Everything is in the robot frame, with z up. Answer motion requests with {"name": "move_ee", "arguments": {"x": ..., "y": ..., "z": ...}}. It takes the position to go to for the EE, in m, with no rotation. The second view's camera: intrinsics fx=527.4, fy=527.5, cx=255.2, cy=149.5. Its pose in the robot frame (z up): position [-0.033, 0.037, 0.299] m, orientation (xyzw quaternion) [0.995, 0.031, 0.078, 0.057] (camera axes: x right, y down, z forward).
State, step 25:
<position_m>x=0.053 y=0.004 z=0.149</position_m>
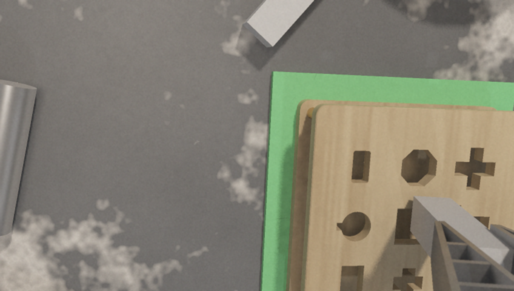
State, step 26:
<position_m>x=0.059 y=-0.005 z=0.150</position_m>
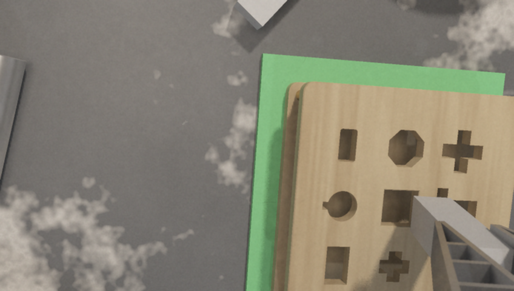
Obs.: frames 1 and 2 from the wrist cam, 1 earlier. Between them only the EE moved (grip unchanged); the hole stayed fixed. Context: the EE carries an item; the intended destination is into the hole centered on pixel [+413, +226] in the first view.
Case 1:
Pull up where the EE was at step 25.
x=0.053 y=0.004 z=0.149
